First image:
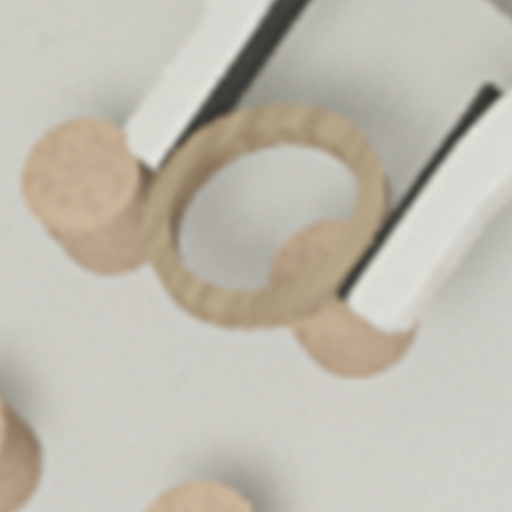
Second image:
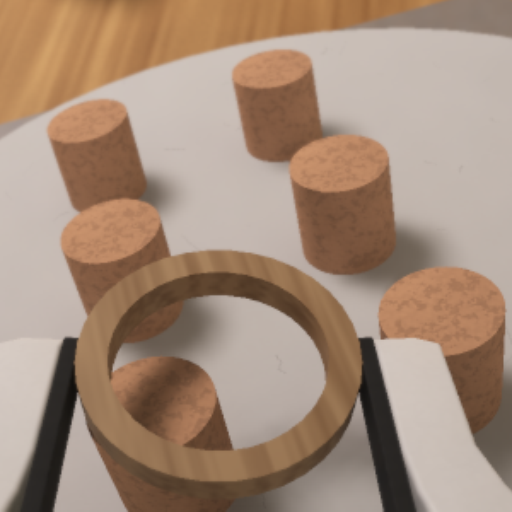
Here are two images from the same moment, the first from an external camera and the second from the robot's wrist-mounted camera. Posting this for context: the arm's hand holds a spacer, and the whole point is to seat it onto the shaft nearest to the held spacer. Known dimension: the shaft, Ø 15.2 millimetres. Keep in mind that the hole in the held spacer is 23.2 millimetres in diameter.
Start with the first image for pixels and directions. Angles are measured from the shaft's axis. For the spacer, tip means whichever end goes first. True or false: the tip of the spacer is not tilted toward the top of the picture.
True
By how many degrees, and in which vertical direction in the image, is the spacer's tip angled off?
13.4° down
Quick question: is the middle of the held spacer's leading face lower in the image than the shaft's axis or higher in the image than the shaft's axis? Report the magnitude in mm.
higher, 5.8 mm
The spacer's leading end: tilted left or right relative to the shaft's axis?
right
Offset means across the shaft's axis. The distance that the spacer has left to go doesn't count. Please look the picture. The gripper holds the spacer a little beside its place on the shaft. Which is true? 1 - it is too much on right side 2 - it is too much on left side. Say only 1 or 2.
2
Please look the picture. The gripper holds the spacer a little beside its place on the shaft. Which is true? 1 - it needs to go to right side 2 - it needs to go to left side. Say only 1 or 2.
1
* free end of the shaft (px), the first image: [329, 278]
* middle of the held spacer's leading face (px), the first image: [272, 226]
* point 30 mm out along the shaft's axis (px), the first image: [267, 190]
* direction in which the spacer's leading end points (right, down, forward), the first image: [0.24, 0.55, 0.80]
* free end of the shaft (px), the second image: [149, 404]
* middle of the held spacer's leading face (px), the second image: [218, 376]
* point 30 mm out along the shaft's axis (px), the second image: [73, 191]
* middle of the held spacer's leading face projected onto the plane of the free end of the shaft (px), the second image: [224, 398]
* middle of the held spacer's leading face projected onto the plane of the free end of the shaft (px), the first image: [279, 236]
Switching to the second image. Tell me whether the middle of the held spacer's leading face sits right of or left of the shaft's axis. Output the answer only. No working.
right
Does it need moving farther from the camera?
Yes.
